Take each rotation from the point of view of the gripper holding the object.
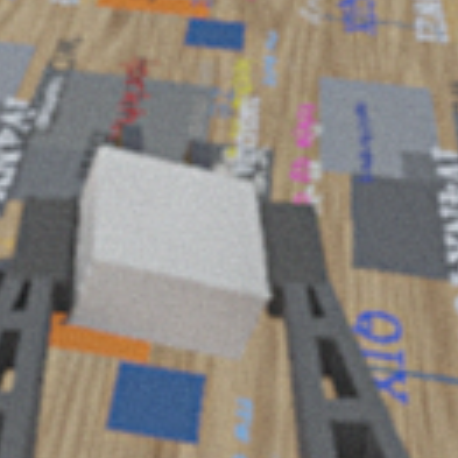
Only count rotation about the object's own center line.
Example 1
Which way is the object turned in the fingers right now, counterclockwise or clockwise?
Clockwise
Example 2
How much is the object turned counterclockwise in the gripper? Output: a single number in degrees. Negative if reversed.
-17
